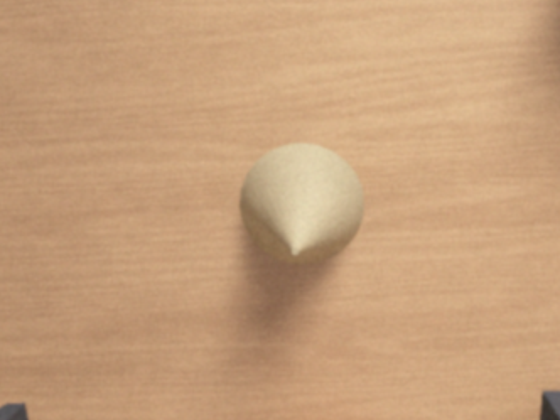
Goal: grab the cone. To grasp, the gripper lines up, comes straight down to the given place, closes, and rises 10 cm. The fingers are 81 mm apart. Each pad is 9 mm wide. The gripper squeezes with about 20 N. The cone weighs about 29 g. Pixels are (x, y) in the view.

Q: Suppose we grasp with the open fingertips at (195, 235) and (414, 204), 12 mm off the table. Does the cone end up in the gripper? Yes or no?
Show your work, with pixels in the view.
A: Way in: clear.
The fingers overlap it by 40 mm from their tips.
Width at the pads: 35 mm
Once gripped, the pads press on it about 25° from head-on.
Weight: about 29 g
Center of mass: (300, 216), 2 mm horizontally from the middle of where it's gripped
The pads can hold that.
Answer: Yes
